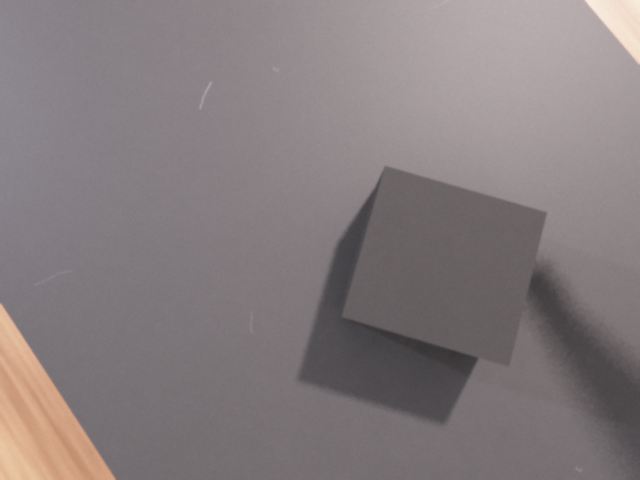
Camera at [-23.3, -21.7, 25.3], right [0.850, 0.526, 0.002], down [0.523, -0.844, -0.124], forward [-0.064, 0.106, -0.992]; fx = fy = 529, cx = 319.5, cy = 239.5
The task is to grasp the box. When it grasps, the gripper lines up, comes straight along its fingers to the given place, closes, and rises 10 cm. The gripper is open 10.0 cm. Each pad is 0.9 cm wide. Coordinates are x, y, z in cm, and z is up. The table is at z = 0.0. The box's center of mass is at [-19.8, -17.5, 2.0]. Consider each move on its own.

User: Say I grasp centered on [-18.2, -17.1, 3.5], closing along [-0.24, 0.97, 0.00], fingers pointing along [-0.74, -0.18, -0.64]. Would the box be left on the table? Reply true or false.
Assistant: false

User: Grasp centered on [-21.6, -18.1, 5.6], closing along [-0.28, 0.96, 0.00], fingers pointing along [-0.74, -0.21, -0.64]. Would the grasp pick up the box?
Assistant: No.

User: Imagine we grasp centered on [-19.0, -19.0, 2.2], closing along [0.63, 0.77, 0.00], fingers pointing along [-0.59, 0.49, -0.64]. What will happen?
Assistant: It slips out as the fingers close.

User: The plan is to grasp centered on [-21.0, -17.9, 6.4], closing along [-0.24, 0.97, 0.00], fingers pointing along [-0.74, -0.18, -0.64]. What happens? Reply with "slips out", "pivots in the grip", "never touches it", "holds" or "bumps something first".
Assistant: never touches it
